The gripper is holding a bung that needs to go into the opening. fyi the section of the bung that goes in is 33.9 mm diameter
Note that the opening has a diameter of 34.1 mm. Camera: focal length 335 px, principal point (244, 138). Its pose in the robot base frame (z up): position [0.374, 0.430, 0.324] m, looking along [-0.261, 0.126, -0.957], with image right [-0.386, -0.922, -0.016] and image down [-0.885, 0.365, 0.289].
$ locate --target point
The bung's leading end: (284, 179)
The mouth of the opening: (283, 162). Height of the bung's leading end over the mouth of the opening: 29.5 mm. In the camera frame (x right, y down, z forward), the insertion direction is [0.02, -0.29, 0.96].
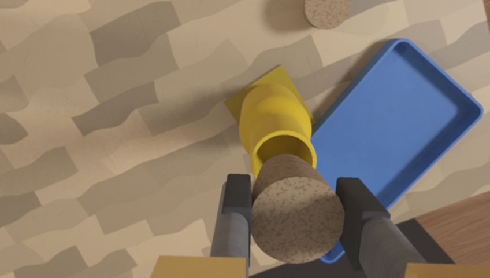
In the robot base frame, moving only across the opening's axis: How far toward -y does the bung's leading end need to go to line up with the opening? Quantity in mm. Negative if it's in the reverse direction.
1.2
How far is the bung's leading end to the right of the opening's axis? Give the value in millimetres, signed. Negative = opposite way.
-1.6
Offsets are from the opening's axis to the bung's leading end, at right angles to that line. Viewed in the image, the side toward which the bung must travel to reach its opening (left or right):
Right
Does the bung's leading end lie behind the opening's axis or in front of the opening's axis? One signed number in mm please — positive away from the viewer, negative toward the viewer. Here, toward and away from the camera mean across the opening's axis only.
-2.6
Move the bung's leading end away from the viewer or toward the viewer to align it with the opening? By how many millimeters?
2.6 mm away
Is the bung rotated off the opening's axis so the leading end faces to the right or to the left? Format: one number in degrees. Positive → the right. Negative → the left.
-1
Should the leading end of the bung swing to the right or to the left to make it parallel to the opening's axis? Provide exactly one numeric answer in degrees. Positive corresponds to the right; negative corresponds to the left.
1
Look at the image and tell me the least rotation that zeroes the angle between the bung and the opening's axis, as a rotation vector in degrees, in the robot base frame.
[-1, -2, 0]
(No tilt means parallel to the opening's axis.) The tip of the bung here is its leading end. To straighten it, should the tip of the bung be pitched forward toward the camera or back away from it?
The tip should be pitched forward toward the camera.
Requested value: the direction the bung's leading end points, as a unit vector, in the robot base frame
[-0.03, 0.02, -1.00]
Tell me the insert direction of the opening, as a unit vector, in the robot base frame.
[0.00, 0.00, -1.00]
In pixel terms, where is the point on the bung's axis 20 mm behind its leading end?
(289, 196)
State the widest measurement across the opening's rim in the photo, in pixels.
59
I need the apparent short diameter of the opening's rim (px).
54
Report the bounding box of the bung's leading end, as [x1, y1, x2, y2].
[257, 154, 311, 204]
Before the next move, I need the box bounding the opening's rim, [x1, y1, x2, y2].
[254, 134, 312, 189]
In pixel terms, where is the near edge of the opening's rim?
(276, 135)
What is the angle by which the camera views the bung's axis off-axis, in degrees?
23
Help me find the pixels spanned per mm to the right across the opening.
1.7
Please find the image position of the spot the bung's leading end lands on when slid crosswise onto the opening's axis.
(288, 183)
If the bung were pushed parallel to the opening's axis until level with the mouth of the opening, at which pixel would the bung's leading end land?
(279, 159)
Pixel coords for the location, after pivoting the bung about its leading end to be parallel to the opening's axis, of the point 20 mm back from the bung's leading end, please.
(289, 198)
